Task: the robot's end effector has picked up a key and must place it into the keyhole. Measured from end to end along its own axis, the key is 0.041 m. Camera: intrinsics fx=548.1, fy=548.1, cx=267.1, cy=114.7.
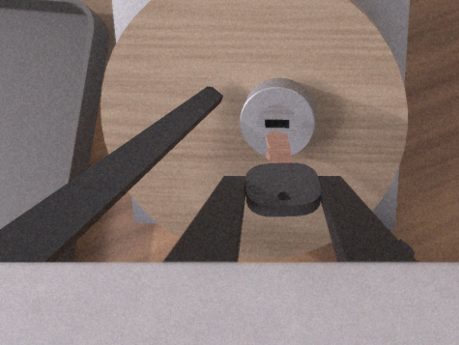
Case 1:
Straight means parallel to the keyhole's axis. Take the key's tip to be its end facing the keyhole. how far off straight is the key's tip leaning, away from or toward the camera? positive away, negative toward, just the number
-8°

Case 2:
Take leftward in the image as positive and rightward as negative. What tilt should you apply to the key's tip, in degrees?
-10°
